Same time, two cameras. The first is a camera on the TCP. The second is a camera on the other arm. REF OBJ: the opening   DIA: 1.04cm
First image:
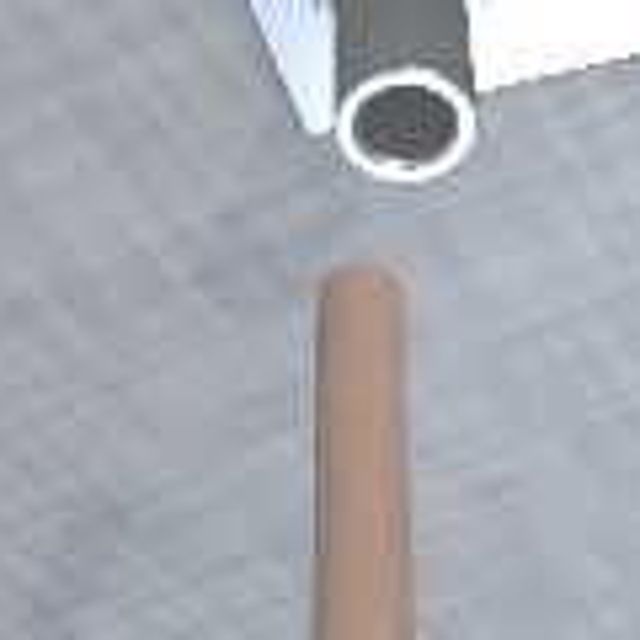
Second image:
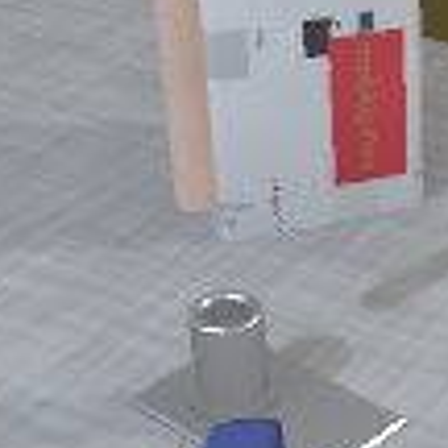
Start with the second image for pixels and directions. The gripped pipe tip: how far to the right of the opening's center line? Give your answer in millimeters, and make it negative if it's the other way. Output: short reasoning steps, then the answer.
Tip at (197,201), opening at (225,309)
Gap along the axis ≈ 24.8 mm
Pushed straight in, it lands at (207,300)
Its miss has a component of 16.9 px to the left
Scale that way ≈ 4.8 px/mm
Offset = 16.9 / 4.8 = 3.5 mm
Final answer: -3.5

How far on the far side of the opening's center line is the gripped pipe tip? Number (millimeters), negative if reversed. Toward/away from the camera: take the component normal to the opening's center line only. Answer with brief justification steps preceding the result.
The second image: tip at (197,201), opening at (225,309)
The first image: tip at (359,295), opening at (405,127)
Let g be the gap along the axis, d the offset away from the second image's camera, and s the offset to the right in the second image
s ≈ -3.5 mm
In the second image it looks 22.7 mm out along the axis: 0.82 g + 0.57 d = 22.7
In the first image it looks -5.2 mm across the axis (right is positive): -0.92 d + 0.4 s = -5.2
Solving: g = 24.8 mm, d = 4.1 mm
Final answer: 4.1
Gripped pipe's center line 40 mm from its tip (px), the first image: (363,622)
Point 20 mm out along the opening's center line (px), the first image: (410,249)
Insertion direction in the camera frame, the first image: [-0.06, -0.82, 0.57]
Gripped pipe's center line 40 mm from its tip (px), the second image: (178,21)
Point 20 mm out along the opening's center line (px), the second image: (217,229)
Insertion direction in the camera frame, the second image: [-0.03, 0.84, 0.53]
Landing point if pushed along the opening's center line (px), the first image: (358,141)

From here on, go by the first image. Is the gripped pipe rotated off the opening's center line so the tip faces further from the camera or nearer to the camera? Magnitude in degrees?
0°
